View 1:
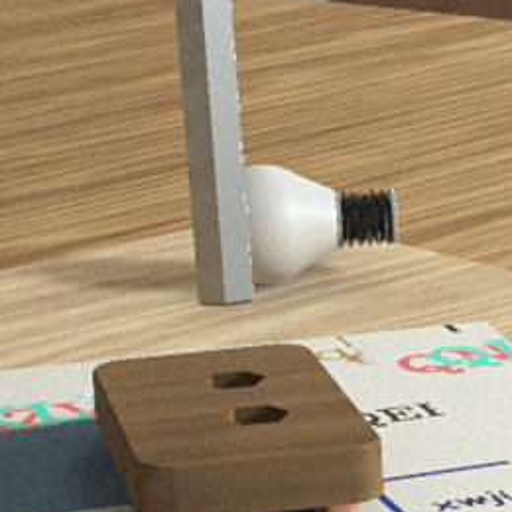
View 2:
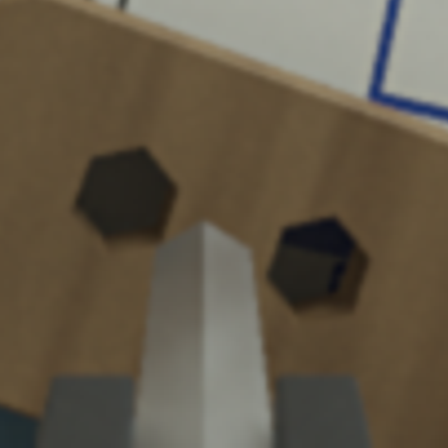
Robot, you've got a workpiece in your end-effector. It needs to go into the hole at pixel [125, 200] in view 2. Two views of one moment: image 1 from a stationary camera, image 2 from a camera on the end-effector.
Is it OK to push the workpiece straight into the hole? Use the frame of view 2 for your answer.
Not yet. Tilt the workpiece's tail end 5 degrees to the right, pivoting on its tip. Roll it 19 degrees clockwise, as seen from its tail end. Shift the workpiece 5 mm to the left and 3 mm toward the top of the picture. Then slide it straight in.
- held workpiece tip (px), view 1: (226, 302)
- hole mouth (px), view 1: (233, 380)
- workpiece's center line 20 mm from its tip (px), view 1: (214, 151)
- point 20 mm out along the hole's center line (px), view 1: (224, 235)
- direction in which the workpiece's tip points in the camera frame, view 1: [0.08, 0.99, 0.08]
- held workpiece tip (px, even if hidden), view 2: (202, 277)
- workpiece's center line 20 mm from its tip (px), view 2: (202, 340)
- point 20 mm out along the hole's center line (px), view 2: (141, 258)
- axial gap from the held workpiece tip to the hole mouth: 12 mm
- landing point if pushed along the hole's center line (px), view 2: (188, 240)
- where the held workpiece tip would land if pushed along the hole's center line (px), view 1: (232, 392)
